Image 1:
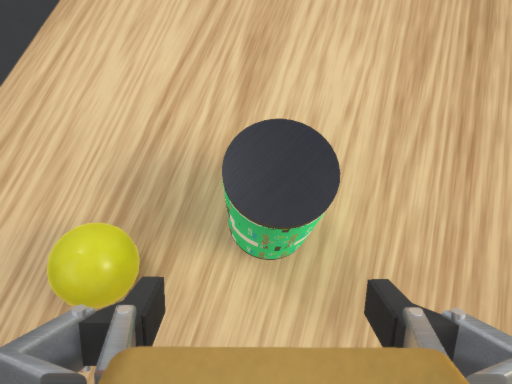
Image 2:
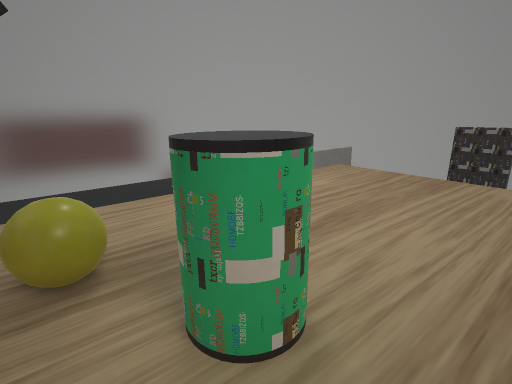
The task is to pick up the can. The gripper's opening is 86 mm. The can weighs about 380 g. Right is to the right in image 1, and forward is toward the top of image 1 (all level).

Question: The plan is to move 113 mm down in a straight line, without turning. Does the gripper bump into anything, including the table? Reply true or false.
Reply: false
